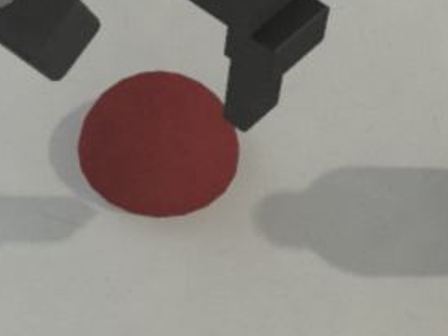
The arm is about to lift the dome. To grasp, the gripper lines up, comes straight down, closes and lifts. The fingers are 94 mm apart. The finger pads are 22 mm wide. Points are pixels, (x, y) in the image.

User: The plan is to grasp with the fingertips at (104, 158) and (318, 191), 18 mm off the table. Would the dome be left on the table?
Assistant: Yes
